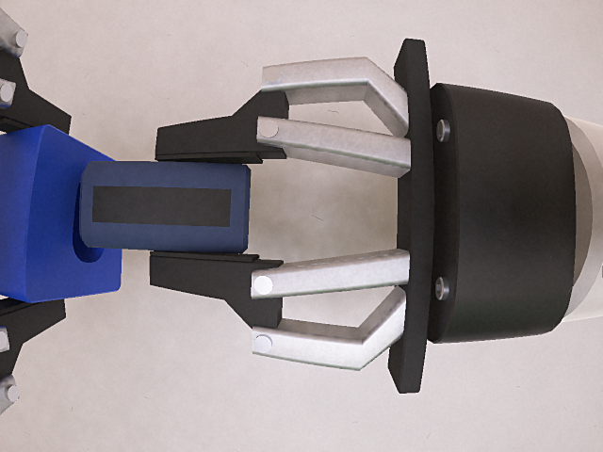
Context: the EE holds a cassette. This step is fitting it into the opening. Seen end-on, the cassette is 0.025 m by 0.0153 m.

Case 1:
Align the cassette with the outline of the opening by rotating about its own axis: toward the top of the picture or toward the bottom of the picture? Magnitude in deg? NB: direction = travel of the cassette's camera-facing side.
up, 8°

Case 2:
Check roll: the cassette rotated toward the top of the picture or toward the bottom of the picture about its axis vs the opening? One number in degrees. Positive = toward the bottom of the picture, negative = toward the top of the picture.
8

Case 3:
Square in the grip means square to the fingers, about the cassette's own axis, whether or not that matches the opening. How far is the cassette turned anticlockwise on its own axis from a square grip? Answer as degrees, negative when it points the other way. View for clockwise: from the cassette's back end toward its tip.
3

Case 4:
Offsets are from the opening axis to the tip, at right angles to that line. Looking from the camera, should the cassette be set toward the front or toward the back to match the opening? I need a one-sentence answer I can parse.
It should be set toward the back.

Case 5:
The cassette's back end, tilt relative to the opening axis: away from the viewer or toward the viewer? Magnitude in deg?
away, 13°

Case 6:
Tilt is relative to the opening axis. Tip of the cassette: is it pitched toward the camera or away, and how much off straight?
Toward, 13°

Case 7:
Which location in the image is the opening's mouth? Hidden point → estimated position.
x=91, y=218

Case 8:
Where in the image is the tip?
x=88, y=204

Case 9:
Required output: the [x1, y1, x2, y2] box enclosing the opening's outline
[72, 173, 108, 262]

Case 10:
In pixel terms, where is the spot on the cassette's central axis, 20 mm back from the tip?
x=150, y=205

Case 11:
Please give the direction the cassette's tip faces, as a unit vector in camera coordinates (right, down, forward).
[-0.98, -0.03, -0.20]

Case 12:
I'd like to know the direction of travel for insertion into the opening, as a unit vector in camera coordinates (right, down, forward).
[-1.00, -0.03, 0.02]
